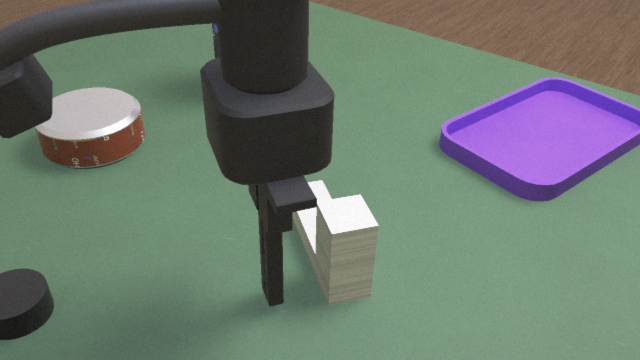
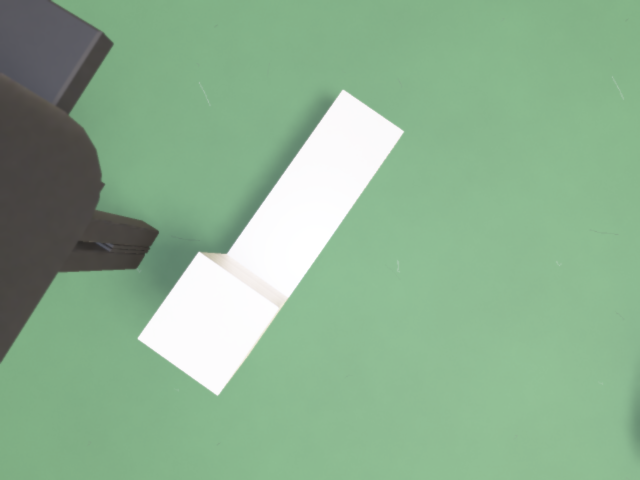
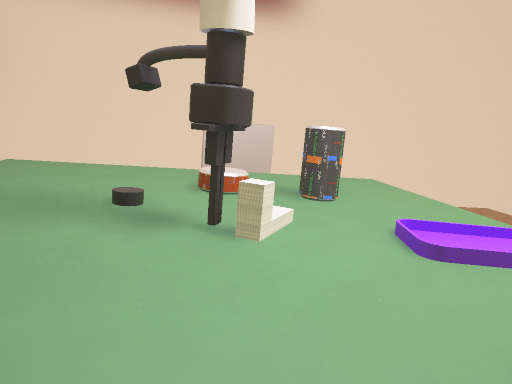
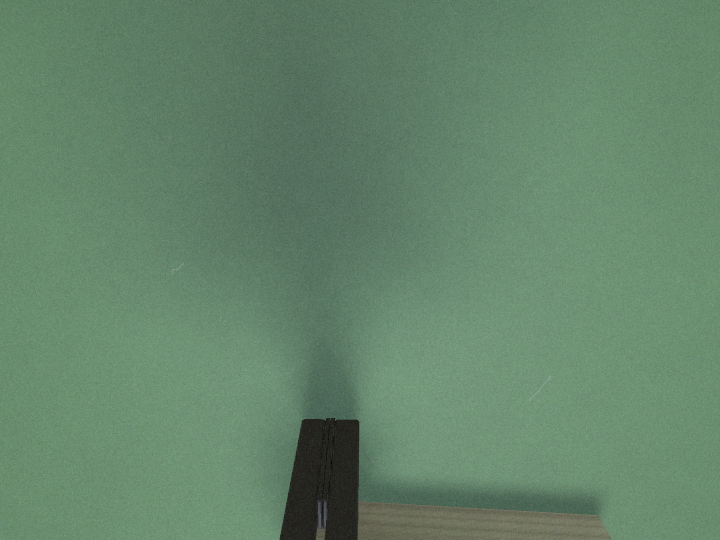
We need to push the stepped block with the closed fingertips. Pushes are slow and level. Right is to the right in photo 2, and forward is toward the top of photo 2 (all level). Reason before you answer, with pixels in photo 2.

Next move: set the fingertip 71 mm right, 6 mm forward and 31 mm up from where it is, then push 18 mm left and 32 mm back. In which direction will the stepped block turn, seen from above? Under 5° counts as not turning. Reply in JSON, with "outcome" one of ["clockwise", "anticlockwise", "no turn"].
Center of mass: (266, 261)
Path: (316, 225) to (264, 319)
Looking along the push, its line passes 10 mm left of the center of mass.
Pushing on the left turns it clockwise.
Answer: {"outcome": "clockwise"}
